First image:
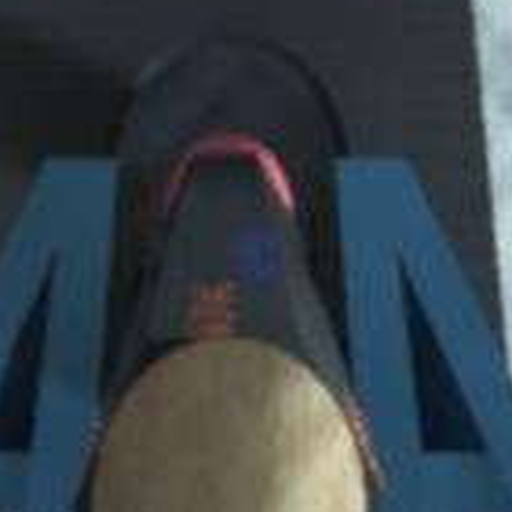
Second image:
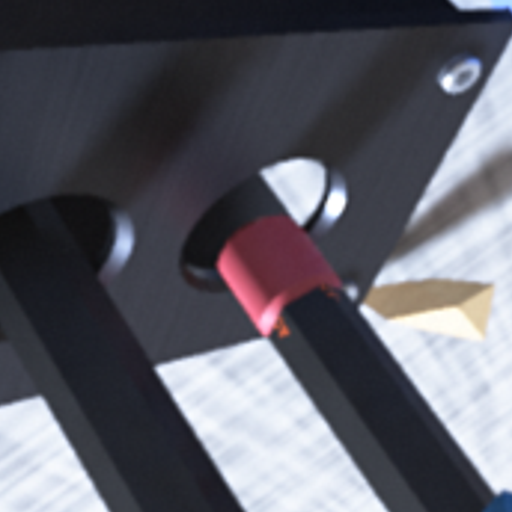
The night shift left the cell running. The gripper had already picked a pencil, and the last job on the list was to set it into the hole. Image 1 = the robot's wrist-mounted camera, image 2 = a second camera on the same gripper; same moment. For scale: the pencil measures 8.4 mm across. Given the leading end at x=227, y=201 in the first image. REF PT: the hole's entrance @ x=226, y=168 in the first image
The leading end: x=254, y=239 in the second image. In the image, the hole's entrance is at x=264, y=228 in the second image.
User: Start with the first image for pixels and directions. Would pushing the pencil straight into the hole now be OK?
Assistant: Yes. It's lined up and straight, so slide it straight in.
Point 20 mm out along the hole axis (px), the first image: x=226, y=196
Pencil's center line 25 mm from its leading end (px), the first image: x=227, y=247
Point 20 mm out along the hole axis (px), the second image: x=378, y=386
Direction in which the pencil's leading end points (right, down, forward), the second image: [-0.58, -0.71, 0.40]
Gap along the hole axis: 1.2 mm
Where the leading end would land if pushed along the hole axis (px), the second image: x=248, y=231
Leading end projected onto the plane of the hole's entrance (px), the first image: x=227, y=199
